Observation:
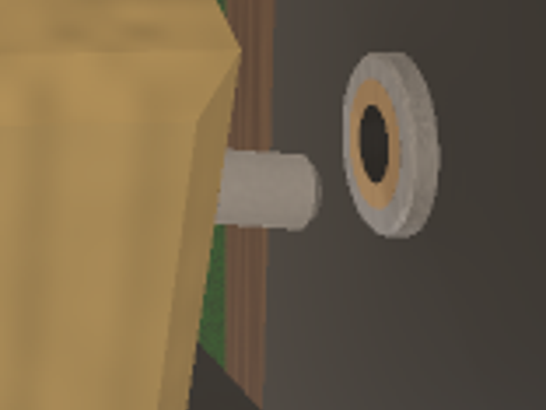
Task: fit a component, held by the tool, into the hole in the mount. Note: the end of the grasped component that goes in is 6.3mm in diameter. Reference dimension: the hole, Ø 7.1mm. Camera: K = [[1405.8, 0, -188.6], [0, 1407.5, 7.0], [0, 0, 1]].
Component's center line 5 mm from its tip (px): [253, 188]

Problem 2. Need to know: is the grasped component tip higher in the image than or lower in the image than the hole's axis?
Lower

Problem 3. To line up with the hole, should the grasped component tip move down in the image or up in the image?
Up
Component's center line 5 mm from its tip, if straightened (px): [252, 193]

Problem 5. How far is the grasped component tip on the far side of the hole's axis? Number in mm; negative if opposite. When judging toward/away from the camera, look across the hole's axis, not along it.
-5.8

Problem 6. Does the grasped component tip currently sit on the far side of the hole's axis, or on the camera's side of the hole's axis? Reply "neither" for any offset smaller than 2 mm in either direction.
Camera's side

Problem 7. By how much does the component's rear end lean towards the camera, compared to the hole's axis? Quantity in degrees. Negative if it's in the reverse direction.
4
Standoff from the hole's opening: 7.9 mm
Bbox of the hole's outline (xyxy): [359, 104, 389, 183]
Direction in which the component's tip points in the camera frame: [1.00, 0.08, 0.04]
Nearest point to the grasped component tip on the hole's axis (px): [286, 145]
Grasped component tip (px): [310, 192]
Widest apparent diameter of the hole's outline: 79 px
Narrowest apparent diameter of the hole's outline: 30 px
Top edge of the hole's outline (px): [371, 104]
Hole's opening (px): [373, 143]

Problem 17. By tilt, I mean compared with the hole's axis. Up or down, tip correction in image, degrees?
Up 5°

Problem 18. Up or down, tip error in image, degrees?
Down 5°
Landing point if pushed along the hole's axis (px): [403, 190]
